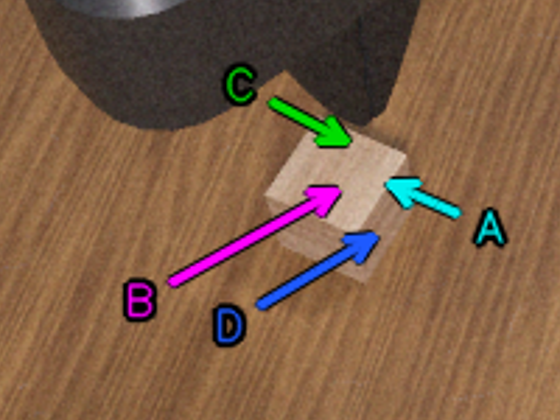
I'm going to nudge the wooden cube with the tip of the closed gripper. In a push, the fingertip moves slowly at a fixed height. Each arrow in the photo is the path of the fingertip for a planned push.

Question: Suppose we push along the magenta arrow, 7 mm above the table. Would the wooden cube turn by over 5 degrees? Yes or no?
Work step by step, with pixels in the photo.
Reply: The push goes from (172, 282) to (334, 191).
In the photo, it goes mostly right.
The center of mass is at (342, 200). Projected to the push's height, it's at (345, 215).
The push's line passes above the center of mass.
Pushing right, above the center of mass, turns it clockwise.
Answer: Yes
